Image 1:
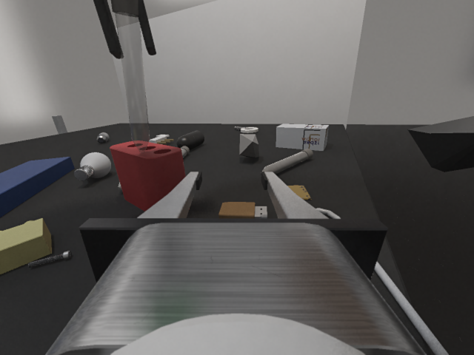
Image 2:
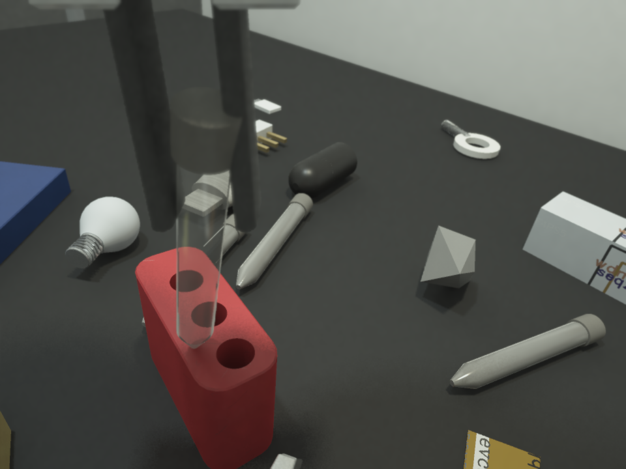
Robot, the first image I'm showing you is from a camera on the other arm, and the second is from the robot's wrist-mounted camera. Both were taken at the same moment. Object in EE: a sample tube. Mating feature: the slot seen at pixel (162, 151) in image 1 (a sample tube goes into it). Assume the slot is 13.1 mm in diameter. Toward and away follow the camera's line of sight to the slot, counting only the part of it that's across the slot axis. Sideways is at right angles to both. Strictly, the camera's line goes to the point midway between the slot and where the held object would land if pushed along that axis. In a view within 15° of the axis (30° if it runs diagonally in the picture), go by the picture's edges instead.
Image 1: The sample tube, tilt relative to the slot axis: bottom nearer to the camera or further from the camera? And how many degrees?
Further, 11°
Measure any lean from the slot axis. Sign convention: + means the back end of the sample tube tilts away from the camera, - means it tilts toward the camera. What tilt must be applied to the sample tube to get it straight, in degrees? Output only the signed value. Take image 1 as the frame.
+11
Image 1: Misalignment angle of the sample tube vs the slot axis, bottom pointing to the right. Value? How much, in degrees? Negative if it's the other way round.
-6
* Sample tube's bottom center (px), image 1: (142, 152)
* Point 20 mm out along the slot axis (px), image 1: (157, 124)
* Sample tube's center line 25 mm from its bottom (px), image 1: (138, 119)
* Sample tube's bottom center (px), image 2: (194, 344)
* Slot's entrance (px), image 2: (235, 353)
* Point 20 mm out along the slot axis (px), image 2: (234, 311)
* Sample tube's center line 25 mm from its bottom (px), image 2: (196, 303)
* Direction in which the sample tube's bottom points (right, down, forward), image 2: [-0.21, 0.67, 0.71]
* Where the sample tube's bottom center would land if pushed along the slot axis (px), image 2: (194, 345)
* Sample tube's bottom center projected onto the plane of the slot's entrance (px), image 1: (142, 153)
